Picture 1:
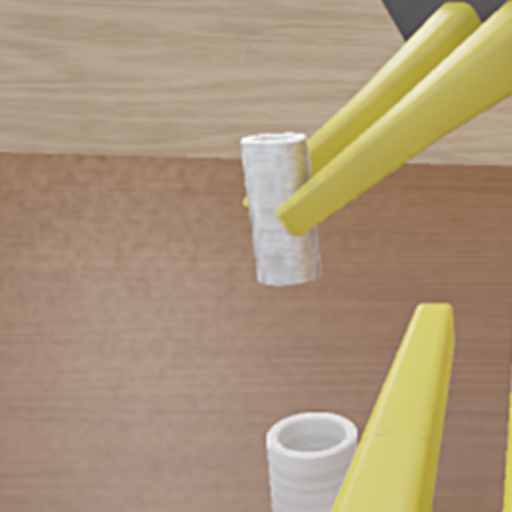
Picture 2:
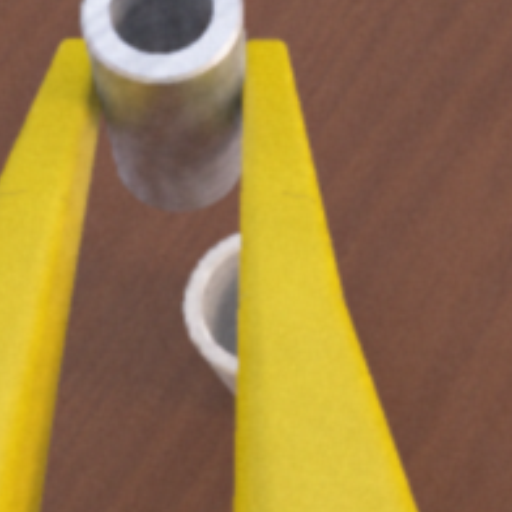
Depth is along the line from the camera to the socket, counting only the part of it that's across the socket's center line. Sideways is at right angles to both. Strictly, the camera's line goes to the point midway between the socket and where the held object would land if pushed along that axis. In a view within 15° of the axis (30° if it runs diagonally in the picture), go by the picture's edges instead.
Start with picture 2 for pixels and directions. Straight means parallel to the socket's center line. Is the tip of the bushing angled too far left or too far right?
Too far left
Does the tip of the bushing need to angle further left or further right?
Further right
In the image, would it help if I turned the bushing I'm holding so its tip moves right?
Yes
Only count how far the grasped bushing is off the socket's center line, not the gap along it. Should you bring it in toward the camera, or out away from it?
In toward the camera
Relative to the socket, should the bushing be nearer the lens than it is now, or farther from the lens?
Nearer
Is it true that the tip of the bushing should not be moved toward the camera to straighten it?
No
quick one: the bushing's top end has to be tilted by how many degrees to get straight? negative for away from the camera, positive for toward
-4°
